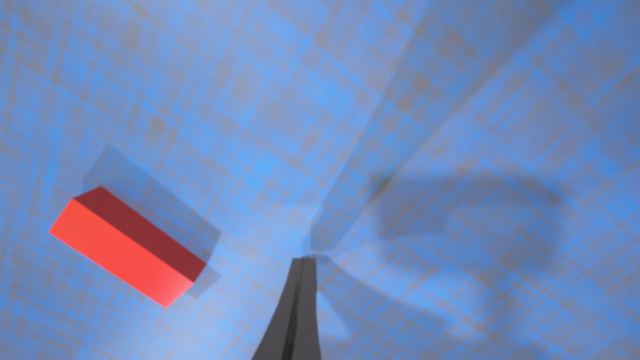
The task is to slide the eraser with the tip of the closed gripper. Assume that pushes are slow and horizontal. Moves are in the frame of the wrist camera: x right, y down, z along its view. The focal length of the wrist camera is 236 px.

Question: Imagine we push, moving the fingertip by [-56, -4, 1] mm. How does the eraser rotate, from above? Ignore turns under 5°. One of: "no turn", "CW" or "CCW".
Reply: CW
